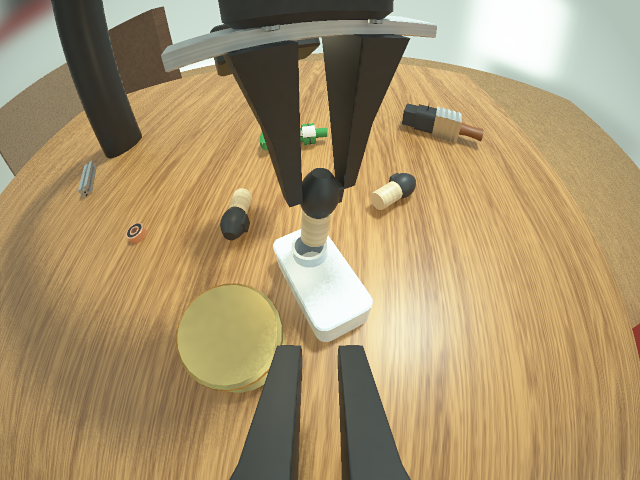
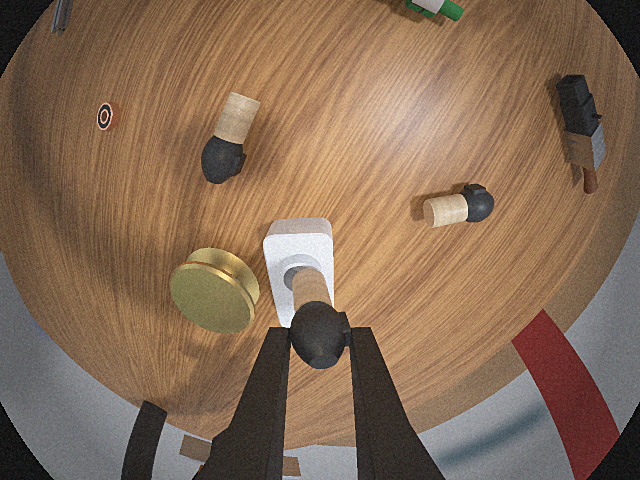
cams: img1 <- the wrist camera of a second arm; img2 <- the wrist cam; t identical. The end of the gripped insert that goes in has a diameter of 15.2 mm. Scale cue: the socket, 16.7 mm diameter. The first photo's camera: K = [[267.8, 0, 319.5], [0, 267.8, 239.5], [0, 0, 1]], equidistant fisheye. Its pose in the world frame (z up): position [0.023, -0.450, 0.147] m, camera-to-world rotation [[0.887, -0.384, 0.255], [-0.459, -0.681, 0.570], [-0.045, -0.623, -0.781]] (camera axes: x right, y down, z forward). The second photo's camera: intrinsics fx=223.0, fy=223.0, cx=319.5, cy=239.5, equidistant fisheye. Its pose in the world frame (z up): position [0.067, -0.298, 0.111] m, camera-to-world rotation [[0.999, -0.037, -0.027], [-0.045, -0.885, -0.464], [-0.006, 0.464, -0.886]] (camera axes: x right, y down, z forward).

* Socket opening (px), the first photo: [309, 245]
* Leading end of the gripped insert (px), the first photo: [313, 237]
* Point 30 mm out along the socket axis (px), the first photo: [304, 206]
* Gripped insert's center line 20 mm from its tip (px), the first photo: [317, 210]
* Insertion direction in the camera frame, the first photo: [0.05, 0.62, 0.78]
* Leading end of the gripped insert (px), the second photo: [308, 281]
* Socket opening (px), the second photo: [300, 280]
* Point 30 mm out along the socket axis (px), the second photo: [294, 329]
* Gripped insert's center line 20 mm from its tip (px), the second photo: [314, 312]
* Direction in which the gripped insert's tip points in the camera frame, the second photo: [-0.15, -0.46, 0.88]
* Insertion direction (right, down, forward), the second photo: [0.01, -0.46, 0.89]
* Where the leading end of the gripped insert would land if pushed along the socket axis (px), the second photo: [308, 277]
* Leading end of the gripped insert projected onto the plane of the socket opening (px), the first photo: [314, 240]
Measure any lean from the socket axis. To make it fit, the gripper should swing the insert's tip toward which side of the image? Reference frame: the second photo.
Right
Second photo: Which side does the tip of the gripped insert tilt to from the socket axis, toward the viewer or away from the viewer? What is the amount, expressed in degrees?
1.2 degrees away
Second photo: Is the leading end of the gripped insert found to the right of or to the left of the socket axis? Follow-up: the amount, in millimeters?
3.6 mm right
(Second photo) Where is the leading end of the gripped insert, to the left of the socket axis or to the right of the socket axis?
Right
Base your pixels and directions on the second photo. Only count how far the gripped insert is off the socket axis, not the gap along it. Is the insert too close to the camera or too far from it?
Too close
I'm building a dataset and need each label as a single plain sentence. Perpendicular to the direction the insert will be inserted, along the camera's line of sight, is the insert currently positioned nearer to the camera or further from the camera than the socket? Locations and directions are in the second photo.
It is positioned nearer to the camera.
